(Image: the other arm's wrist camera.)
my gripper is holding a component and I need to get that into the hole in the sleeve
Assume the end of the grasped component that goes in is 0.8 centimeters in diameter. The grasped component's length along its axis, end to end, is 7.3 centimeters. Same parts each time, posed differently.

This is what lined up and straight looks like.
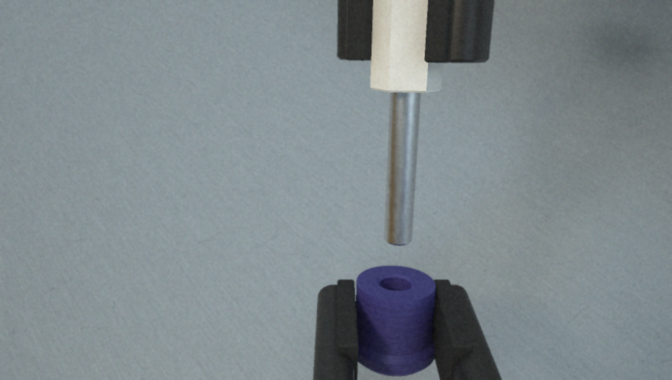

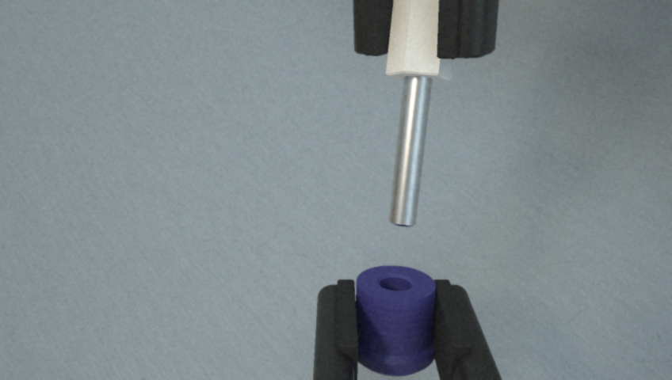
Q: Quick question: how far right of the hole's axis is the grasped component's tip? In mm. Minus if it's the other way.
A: 1
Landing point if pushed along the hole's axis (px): (399, 274)
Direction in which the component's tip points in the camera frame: [-0.10, 0.99, 0.10]

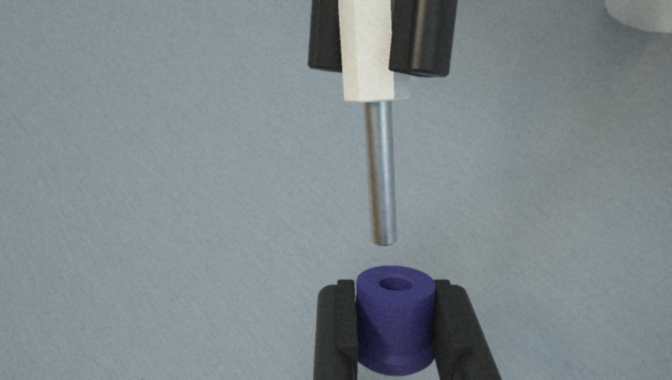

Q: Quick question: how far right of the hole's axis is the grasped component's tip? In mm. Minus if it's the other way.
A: -4
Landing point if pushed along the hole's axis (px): (382, 271)
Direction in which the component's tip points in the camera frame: [0.07, 0.97, 0.23]

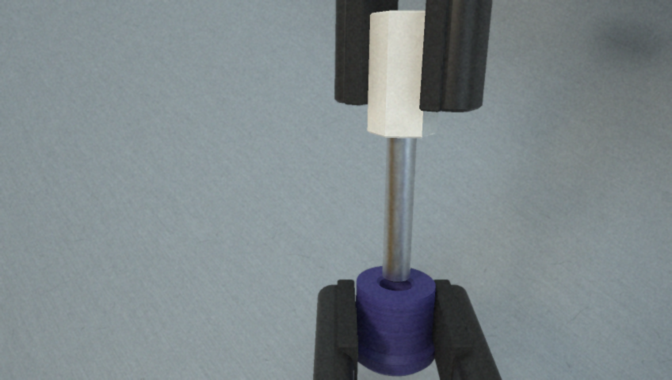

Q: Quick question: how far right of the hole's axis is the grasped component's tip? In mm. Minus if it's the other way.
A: 0
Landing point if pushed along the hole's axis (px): (395, 281)
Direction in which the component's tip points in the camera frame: [0.00, 0.96, 0.28]
